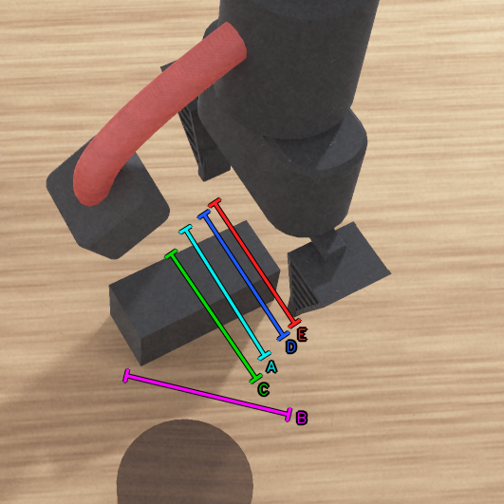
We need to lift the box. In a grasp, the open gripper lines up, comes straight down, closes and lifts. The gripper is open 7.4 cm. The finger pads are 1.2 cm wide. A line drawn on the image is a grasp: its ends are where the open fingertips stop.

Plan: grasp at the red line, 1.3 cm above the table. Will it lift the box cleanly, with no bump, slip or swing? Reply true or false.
true
